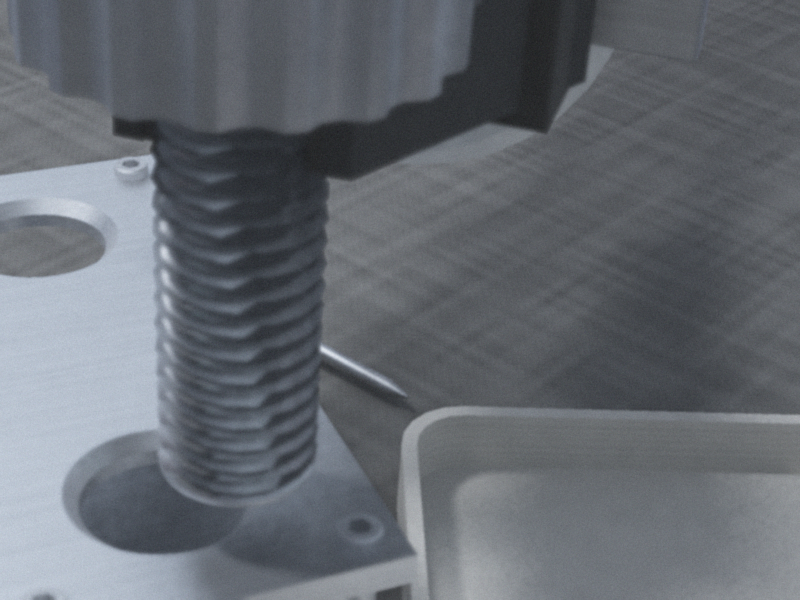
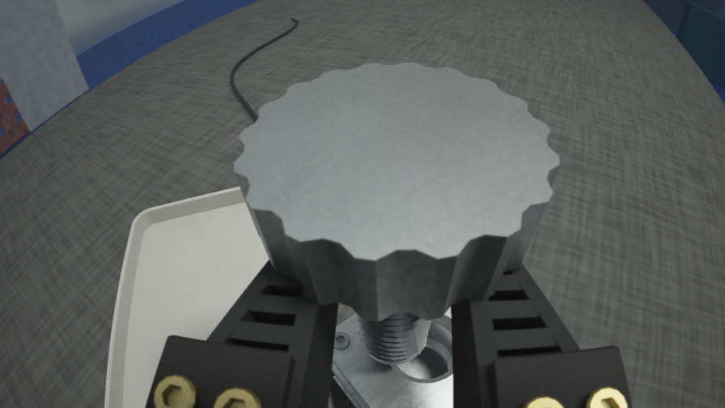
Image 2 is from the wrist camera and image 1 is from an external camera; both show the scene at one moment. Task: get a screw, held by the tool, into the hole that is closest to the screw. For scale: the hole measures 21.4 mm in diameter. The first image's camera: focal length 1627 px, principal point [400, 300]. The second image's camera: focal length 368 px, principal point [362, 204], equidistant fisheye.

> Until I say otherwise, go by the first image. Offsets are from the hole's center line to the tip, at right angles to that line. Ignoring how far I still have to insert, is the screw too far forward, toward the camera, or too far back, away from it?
It's too far forward.

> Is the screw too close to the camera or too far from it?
Too close

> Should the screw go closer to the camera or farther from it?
Farther

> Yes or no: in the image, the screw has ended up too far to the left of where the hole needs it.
No
